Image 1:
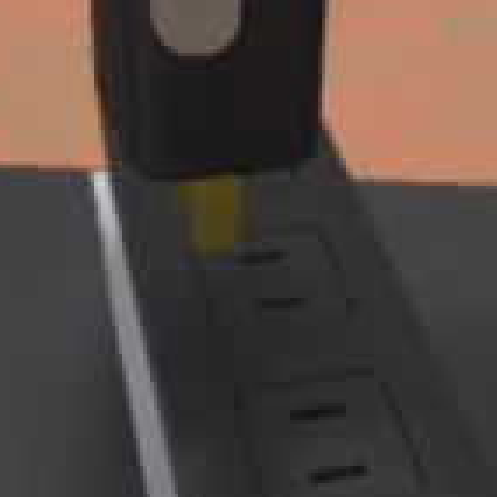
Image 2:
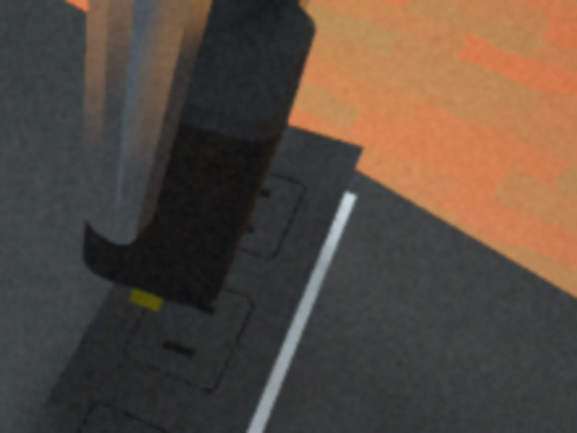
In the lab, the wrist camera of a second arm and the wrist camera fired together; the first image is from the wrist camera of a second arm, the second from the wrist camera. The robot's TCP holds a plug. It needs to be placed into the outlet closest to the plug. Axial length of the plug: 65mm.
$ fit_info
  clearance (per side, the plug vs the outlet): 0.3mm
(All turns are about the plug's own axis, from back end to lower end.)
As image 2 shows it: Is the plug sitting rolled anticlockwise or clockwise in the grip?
Anticlockwise
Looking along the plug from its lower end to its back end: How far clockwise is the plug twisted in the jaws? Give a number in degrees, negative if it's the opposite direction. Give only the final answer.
17
